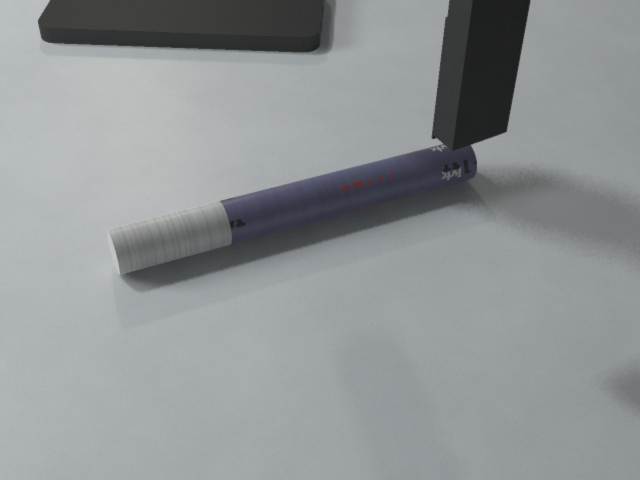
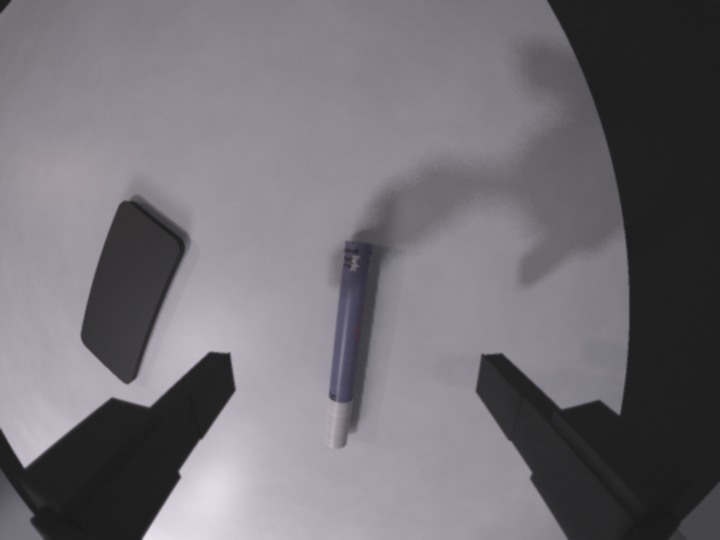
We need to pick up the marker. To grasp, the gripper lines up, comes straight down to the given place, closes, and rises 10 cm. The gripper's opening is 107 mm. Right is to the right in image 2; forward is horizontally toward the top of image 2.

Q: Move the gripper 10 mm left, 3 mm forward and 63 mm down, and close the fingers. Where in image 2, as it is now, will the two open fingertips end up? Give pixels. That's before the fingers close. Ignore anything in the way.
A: [254, 322] and [426, 324]

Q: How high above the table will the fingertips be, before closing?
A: 7 mm

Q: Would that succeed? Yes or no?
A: Yes
